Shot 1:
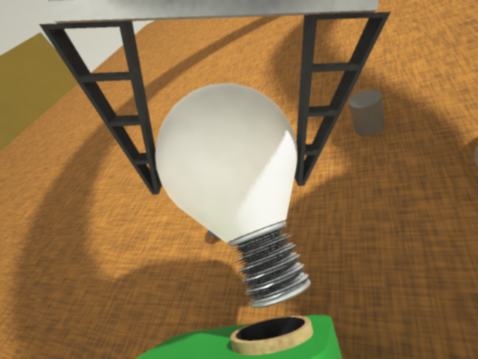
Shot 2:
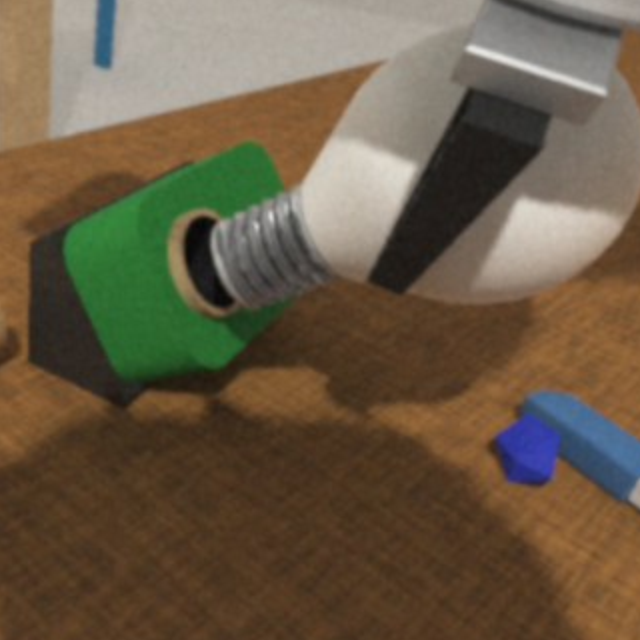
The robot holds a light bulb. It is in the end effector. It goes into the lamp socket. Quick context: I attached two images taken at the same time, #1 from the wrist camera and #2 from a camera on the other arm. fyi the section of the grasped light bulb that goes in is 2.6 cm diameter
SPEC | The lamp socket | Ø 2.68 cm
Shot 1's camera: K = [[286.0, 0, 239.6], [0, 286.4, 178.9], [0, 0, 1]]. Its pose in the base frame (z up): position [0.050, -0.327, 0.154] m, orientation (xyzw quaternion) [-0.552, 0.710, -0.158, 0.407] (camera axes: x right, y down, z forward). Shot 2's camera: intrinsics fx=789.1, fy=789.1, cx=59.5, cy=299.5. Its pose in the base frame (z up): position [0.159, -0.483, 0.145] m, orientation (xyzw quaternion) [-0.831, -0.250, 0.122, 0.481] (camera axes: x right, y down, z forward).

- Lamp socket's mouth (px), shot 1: [270, 327]
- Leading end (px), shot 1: [280, 295]
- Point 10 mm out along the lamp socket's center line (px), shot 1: [264, 300]
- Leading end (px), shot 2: [237, 266]
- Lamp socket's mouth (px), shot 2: [213, 261]
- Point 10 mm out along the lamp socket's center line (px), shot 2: [244, 252]
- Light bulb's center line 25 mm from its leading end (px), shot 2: [324, 229]
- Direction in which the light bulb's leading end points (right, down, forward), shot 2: [-0.71, 0.33, 0.62]
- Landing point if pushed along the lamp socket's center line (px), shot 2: [205, 275]
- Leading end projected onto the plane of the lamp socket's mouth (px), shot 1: [287, 324]
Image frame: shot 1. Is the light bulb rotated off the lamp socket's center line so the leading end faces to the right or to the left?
Right
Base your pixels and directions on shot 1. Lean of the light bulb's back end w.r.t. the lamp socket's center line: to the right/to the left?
Left
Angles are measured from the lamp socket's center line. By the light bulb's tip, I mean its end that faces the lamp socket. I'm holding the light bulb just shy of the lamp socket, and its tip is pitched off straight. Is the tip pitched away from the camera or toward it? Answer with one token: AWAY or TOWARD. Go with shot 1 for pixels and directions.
AWAY
